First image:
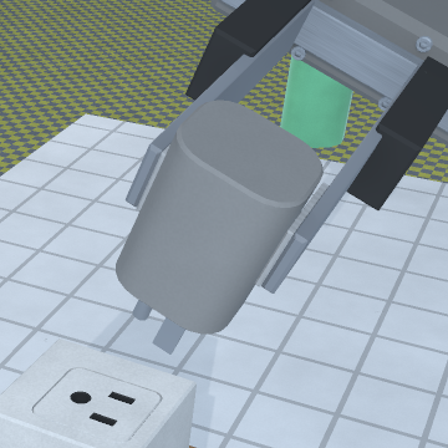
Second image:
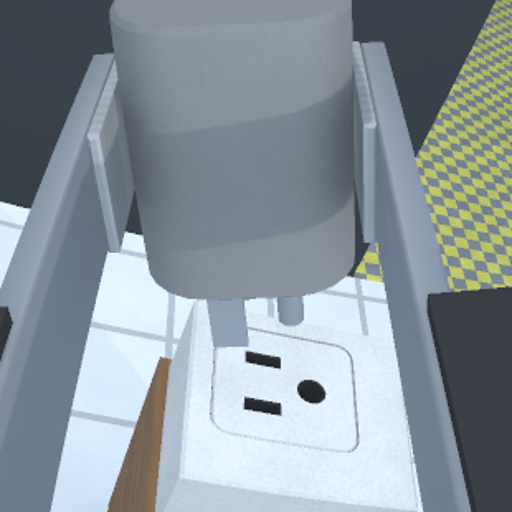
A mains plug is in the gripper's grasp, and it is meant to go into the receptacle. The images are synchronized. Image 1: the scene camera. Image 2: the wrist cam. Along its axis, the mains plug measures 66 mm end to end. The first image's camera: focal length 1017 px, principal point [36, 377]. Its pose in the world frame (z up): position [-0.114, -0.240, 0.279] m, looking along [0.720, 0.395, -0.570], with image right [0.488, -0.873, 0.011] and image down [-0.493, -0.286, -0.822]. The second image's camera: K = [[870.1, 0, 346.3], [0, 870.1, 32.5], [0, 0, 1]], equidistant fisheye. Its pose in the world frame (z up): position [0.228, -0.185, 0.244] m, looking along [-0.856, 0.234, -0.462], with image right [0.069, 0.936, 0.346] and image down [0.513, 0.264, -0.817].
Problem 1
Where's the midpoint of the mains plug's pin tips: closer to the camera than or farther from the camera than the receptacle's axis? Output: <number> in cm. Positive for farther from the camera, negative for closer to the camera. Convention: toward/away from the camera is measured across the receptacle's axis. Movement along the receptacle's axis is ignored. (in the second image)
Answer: -1.18
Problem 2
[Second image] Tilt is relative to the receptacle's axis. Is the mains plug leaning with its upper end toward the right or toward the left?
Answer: Its upper end is leaning toward the left.
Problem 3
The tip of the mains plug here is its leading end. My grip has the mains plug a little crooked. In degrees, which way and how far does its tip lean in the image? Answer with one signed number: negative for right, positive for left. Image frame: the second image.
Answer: -22°
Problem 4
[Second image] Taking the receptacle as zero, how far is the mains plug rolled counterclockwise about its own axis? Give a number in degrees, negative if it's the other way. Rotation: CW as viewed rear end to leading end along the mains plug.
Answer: 0
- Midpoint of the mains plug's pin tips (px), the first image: [156, 326]
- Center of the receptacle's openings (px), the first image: [97, 403]
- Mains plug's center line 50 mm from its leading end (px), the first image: [225, 199]
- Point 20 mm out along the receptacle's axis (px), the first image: [100, 348]
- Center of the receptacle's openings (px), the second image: [285, 386]
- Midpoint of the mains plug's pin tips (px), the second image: [259, 321]
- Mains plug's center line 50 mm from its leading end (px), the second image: [238, 82]
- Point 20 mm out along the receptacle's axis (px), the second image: [315, 331]
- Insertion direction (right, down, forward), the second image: [-0.35, 0.82, 0.46]
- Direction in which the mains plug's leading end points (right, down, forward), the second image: [0.01, 0.91, 0.41]
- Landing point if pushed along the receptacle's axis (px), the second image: [221, 402]
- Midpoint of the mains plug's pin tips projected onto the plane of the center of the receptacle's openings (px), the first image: [149, 405]
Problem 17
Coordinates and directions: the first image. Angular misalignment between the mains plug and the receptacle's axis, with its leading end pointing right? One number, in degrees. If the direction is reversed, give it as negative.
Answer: -16
